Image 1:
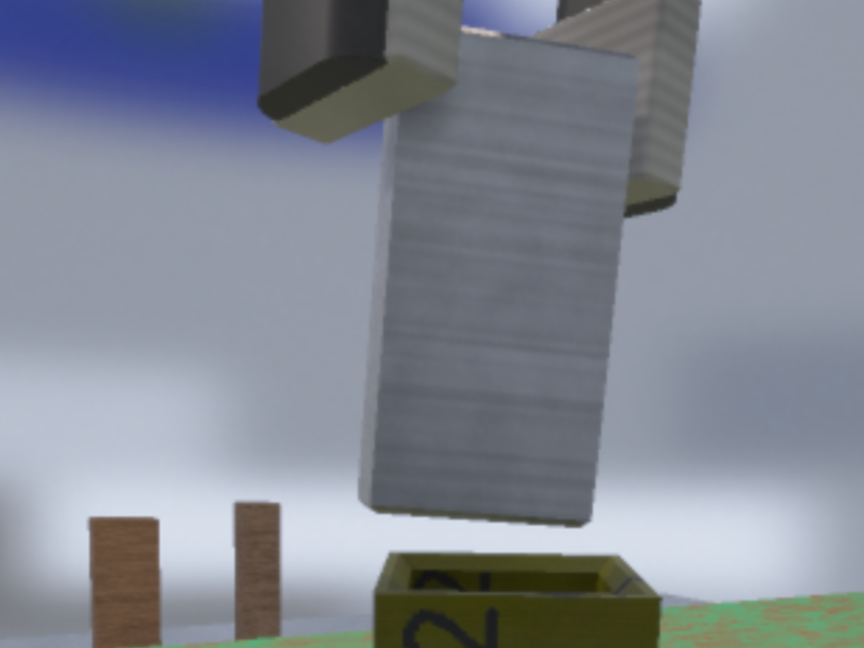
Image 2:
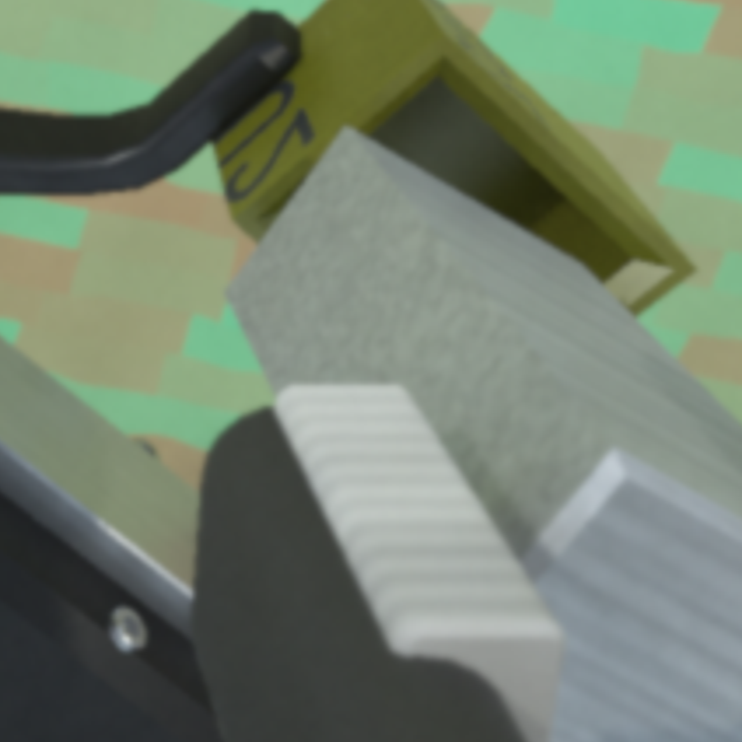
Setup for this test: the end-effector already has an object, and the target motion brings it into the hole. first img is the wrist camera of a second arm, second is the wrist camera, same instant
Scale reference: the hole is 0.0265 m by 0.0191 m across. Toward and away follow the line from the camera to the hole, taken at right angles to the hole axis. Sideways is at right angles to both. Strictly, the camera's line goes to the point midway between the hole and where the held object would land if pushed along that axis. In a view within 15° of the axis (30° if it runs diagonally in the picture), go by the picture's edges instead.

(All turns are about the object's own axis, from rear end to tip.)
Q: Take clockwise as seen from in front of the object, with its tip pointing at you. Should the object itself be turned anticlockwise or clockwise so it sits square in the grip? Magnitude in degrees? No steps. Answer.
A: clockwise, 31°
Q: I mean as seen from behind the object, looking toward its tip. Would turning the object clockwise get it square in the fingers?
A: no
